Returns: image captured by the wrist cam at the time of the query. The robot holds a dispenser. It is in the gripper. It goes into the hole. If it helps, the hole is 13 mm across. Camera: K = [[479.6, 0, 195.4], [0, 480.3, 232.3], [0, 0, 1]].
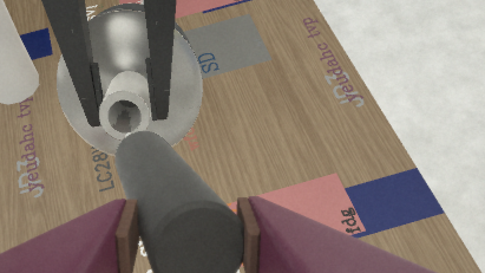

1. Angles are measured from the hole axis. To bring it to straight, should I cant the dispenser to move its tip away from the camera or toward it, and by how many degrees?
Tip toward the camera, 9°
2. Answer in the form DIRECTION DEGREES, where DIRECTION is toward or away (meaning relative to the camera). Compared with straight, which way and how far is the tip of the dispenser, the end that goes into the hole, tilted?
away 9
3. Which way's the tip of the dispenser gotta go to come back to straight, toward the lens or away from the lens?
Toward
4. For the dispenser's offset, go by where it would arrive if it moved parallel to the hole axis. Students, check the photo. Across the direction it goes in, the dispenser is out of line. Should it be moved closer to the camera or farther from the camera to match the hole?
Closer
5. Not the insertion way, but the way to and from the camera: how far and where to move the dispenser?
4.4 mm closer to the camera
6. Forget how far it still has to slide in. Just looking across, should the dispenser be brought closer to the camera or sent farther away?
closer
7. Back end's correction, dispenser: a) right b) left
b
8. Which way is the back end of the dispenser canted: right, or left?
It's canted right.
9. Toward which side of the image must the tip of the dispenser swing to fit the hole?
Right
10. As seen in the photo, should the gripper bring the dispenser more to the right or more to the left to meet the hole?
It should bring it more to the left.
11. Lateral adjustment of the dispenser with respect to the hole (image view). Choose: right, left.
Left
